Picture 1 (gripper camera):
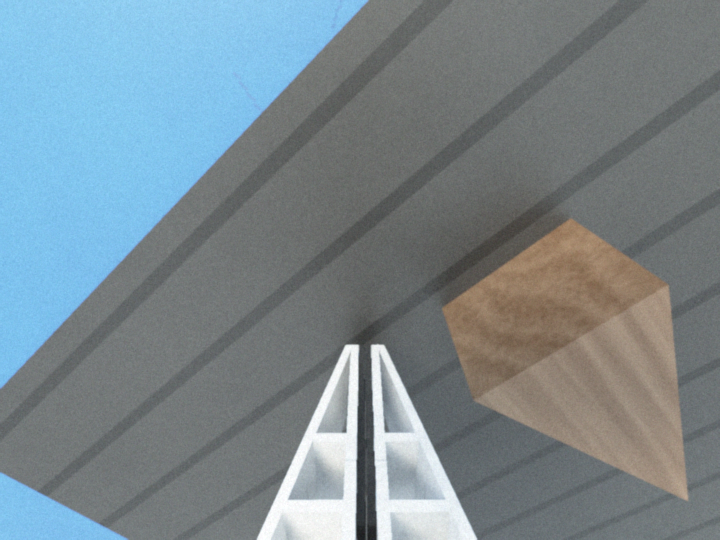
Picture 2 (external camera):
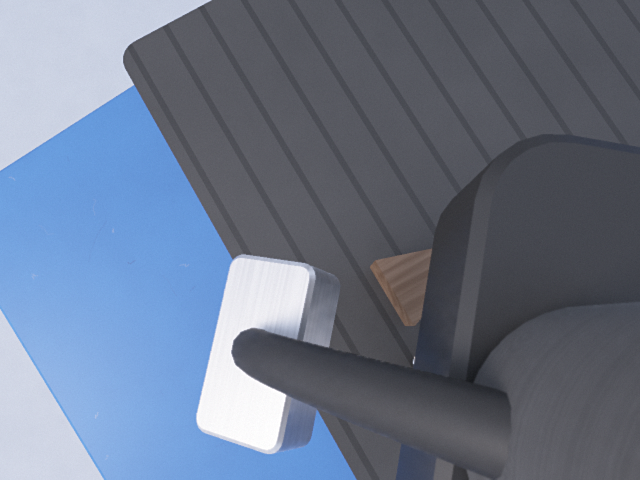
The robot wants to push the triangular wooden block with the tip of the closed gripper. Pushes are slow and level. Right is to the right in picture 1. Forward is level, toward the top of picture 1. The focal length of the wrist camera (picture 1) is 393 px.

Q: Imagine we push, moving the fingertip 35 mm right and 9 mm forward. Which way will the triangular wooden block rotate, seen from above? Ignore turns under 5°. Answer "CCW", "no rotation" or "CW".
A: CW

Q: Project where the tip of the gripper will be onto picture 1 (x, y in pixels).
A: (509, 337)
